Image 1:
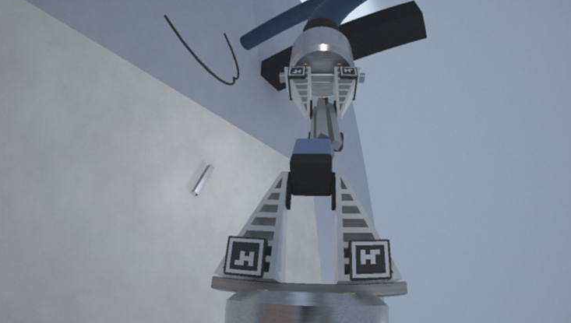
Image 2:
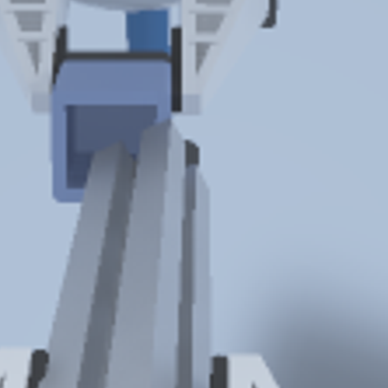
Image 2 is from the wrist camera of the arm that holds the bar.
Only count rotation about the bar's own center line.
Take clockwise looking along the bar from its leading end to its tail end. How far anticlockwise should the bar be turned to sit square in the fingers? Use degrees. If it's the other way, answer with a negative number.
+28
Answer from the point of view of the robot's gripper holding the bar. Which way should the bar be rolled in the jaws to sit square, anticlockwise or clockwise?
Clockwise
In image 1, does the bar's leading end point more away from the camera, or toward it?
Toward
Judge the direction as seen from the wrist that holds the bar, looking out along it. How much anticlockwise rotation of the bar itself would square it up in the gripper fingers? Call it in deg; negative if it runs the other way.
-28
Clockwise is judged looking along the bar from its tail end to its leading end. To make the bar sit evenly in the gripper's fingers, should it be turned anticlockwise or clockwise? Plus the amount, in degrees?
28 deg clockwise
